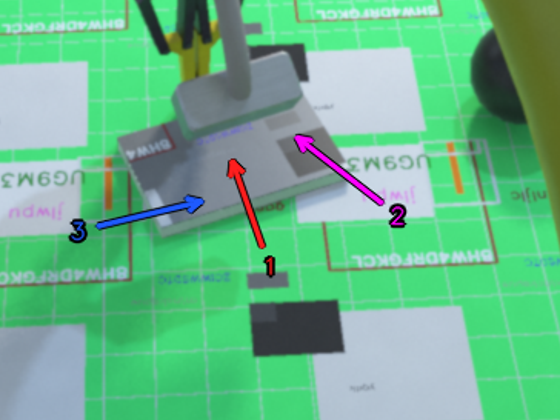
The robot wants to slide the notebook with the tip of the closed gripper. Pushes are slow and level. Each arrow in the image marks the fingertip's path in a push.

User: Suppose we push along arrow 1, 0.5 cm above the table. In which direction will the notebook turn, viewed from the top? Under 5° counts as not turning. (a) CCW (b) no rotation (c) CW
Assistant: b
